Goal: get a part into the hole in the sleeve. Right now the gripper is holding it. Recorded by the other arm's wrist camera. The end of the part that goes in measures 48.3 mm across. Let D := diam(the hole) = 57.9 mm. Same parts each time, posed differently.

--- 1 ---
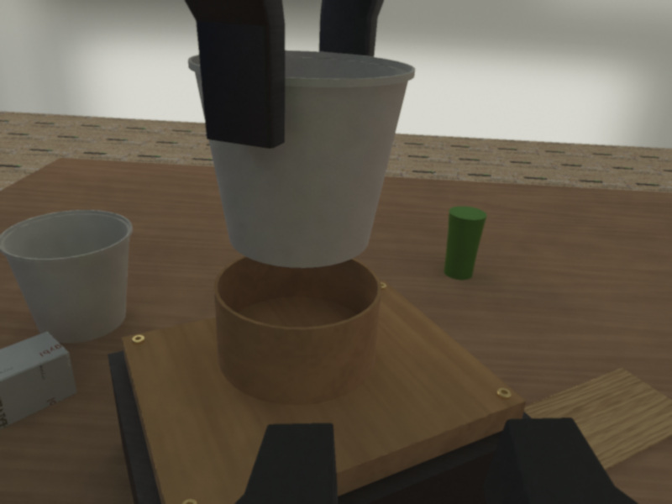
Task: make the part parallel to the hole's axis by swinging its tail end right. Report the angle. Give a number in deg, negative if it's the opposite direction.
0

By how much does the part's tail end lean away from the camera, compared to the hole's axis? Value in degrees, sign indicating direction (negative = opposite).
0

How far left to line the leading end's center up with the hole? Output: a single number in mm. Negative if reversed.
0.0

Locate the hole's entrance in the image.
(298, 282)

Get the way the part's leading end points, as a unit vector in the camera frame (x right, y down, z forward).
[-0.05, 0.90, 0.42]

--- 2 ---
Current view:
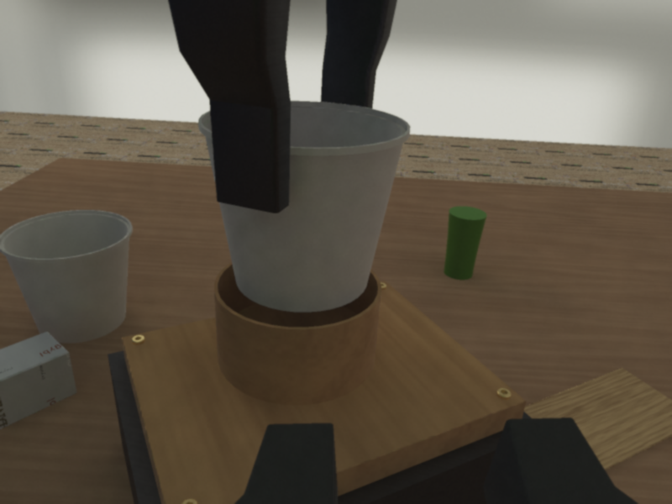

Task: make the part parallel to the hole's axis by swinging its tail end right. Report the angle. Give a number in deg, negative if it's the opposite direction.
0

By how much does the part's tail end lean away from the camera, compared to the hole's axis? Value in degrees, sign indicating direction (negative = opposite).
0

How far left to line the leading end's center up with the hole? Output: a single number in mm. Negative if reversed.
1.2

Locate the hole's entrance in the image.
(298, 282)

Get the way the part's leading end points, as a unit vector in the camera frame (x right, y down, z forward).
[-0.04, 0.90, 0.43]

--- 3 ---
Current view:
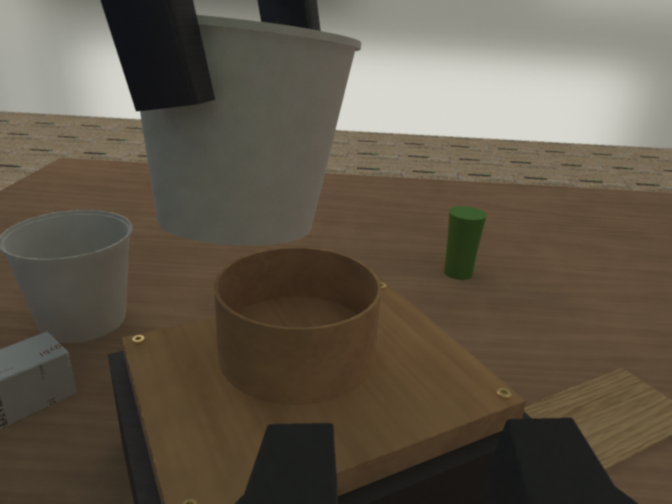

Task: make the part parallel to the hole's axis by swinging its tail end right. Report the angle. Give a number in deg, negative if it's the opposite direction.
-4

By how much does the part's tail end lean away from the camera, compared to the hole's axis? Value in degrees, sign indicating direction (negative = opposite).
8

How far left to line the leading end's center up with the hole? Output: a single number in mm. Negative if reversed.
-21.1

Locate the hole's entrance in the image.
(298, 282)

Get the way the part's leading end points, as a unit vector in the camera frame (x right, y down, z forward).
[-0.10, 0.95, 0.29]

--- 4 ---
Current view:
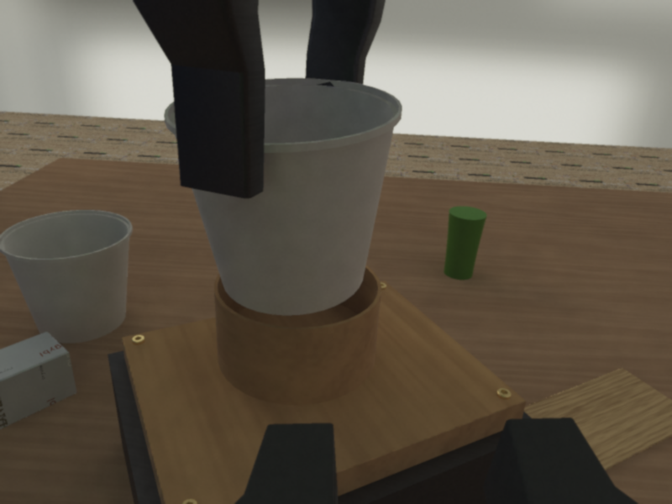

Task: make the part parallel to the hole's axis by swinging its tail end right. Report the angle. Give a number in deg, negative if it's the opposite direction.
3

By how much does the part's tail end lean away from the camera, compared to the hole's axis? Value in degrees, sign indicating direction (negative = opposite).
-5

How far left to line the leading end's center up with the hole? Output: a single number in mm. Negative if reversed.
-1.9

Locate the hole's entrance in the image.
(298, 282)

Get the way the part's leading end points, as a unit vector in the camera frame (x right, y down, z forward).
[0.01, 0.87, 0.50]

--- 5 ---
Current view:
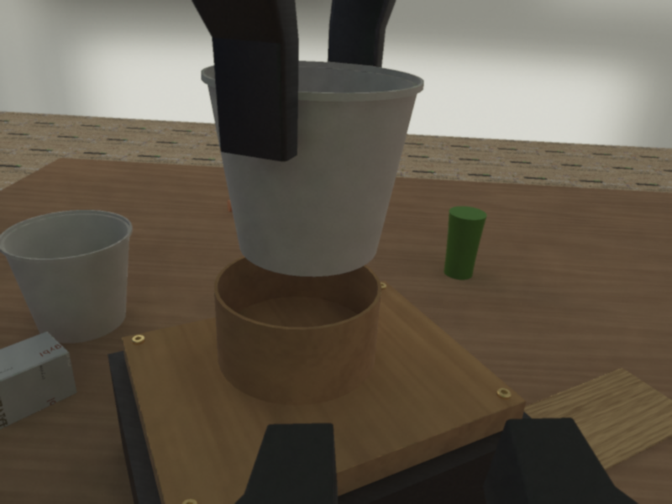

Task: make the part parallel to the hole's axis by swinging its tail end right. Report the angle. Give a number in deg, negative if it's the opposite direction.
0

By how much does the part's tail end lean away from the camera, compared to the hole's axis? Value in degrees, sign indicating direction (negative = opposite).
0

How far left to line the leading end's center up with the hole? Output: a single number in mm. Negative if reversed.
3.2

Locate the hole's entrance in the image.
(298, 282)

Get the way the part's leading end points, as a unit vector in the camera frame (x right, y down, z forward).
[-0.05, 0.90, 0.42]

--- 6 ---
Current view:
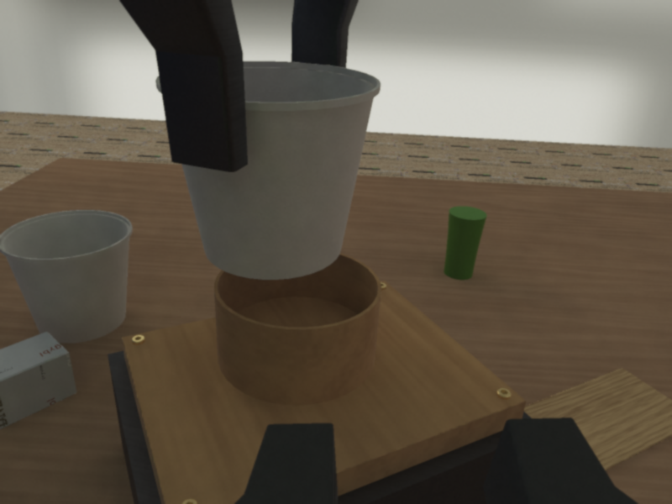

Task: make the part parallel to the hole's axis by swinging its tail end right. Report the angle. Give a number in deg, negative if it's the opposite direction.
1

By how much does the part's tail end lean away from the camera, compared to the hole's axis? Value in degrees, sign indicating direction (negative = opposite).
-2

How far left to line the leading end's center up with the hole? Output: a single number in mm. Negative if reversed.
-9.0

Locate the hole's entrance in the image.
(298, 282)

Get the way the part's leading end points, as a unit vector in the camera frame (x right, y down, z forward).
[-0.03, 0.89, 0.46]

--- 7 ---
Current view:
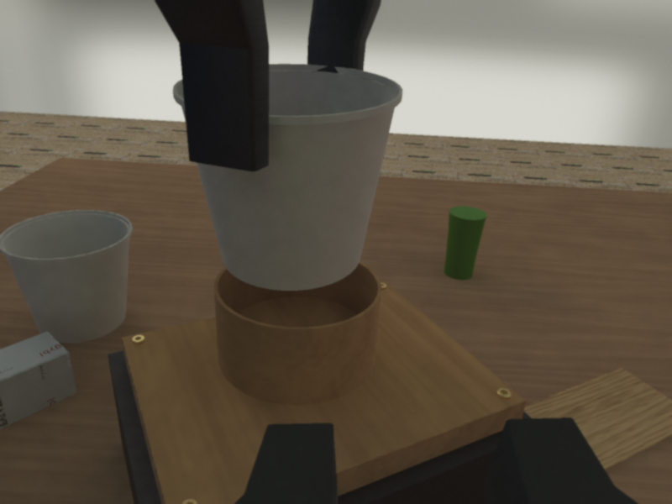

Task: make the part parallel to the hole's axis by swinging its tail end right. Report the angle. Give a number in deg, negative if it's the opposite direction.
1

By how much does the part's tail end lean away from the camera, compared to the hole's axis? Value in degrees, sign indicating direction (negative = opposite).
-4

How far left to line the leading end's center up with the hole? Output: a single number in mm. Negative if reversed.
-2.5

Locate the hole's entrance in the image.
(298, 282)

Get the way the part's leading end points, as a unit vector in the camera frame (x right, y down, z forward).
[-0.02, 0.87, 0.49]
